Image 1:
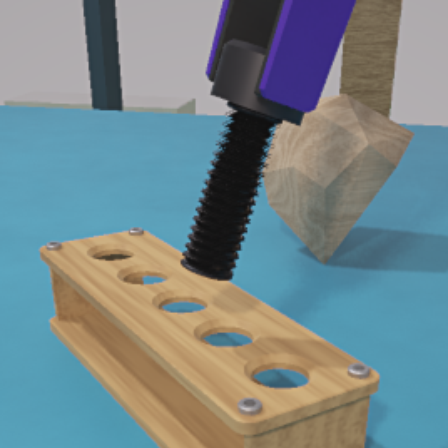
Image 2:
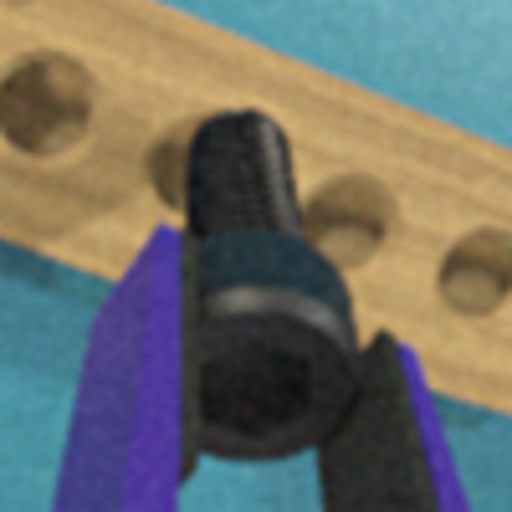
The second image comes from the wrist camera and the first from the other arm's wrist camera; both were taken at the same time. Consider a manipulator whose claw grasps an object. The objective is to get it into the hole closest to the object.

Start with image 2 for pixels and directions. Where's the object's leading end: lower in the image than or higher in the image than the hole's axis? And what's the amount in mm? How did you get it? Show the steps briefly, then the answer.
Leading end at [238, 151], hole at [200, 173]
Gap along the axis ≈ 21.3 mm
Pushed straight in, it lands at [212, 130]
Its miss has a component of 43.2 px up in the image
Scale that way ≈ 5.84 px/mm
Offset = 43.2 / 5.84 = 7.4 mm
Final answer: 7.4 mm higher
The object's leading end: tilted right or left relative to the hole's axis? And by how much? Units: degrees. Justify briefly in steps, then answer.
Leading end at [238, 151]
50 mm back along its center line: [251, 346]
If it were straight, that would be at [332, 228]
The difference has a component of 73.2 px left
At about 8.6 px/mm, that's 73.2 / 8.6 = 8.5 mm
Its back end leans asin(8.5 / 50) = 10° that way, so its leading end points right
Final answer: 10° right
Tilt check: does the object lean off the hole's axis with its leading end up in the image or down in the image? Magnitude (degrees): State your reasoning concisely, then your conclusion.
Leading end at [238, 151]
50 mm back along its center line: [251, 346]
If it were straight, that would be at [332, 228]
The difference has a component of 120.1 px down in the image
At about 8.42 px/mm, that's 120.1 / 8.42 = 14.3 mm
Its back end leans asin(14.3 / 50) = 17° that way, so its leading end points up in the image
Final answer: 17° up
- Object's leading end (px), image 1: [205, 271]
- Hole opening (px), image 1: [226, 332]
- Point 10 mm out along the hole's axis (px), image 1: [226, 301]
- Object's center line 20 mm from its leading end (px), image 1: [227, 202]
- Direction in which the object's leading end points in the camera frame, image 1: [-0.31, 0.88, 0.37]
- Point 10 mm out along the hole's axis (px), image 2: [211, 185]
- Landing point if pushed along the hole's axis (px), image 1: [207, 339]
